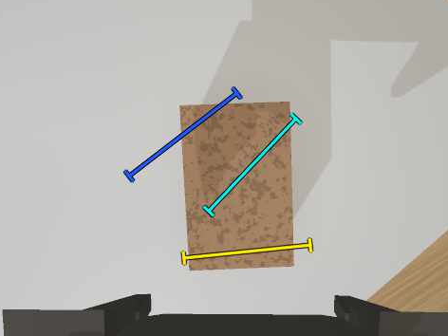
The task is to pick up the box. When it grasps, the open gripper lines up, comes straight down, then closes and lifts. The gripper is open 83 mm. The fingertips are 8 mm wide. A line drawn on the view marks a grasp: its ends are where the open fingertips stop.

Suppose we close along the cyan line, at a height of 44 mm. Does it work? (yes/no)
no
